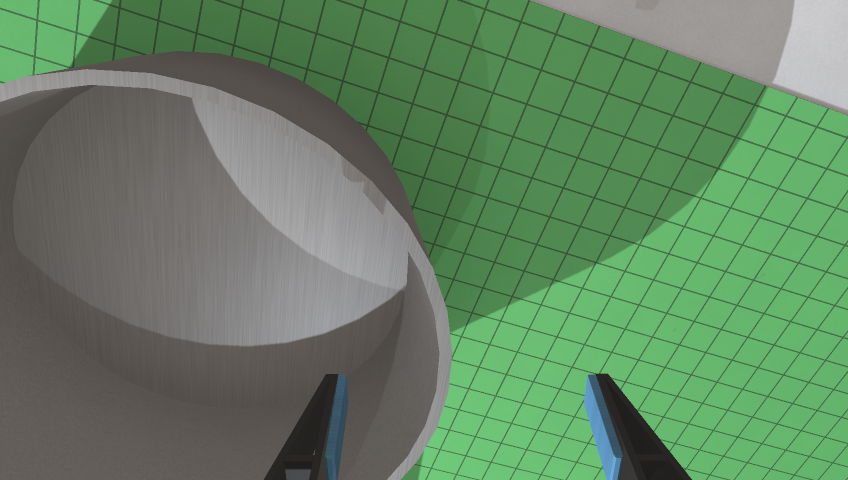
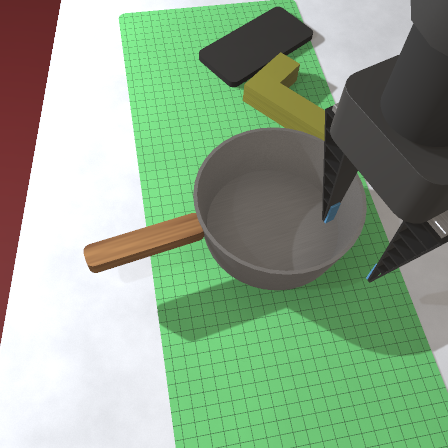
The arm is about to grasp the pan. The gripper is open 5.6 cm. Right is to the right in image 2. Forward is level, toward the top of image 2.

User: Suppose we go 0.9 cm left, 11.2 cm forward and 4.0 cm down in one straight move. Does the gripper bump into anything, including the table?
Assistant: Yes.
